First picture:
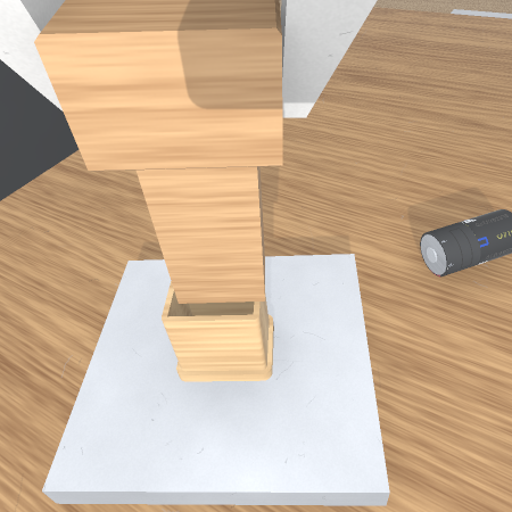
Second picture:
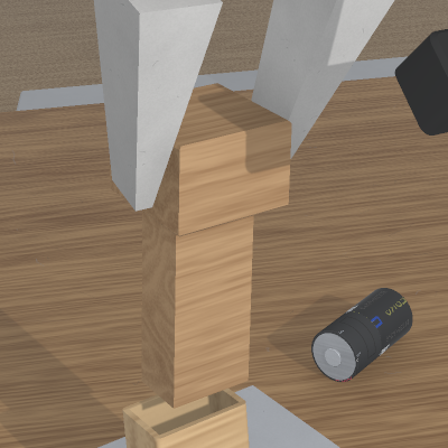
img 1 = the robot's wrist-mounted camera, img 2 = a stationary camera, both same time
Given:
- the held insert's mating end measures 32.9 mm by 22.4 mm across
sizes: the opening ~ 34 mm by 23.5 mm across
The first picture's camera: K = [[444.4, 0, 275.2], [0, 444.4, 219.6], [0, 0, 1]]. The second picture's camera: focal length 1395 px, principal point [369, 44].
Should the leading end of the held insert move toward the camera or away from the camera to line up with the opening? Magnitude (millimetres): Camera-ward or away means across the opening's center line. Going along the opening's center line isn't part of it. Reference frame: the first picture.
1.8 mm away
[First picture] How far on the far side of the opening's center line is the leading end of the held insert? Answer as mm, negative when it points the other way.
-1.8
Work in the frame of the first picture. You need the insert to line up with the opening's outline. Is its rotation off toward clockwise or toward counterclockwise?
It's off toward counterclockwise.
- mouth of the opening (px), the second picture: [184, 405]
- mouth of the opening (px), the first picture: [213, 292]
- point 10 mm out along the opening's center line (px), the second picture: [182, 382]
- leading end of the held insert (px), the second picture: [195, 380]
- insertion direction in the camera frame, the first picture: [0.07, 0.75, 0.66]
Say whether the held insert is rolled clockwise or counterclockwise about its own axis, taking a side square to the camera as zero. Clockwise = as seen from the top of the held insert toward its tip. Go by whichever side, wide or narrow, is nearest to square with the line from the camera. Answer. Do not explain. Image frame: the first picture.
clockwise
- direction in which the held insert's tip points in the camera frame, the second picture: [-0.06, 0.95, 0.32]
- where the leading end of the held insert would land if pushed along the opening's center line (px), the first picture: [226, 292]
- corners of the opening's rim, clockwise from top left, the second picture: [129, 409], [207, 378], [239, 402], [159, 435]
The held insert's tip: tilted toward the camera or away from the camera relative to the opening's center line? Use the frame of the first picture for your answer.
away
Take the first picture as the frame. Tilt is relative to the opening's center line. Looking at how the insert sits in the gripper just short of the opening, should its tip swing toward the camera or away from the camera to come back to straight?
Its tip should swing 6° toward the camera.
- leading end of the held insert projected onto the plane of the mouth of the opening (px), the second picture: [196, 401]
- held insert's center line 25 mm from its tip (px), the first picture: [216, 236]
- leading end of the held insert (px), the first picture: [223, 278]
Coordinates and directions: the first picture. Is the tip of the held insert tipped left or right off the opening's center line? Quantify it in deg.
2° left
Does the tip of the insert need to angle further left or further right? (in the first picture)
Further right
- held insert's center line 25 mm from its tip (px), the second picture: [196, 322]
